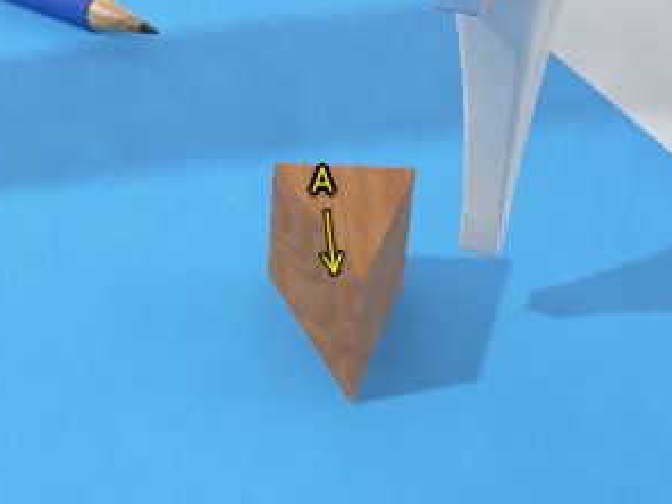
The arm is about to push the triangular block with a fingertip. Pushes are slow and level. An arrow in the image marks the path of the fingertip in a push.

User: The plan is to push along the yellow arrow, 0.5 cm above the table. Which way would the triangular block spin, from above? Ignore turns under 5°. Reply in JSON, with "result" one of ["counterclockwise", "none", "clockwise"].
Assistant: {"result": "none"}
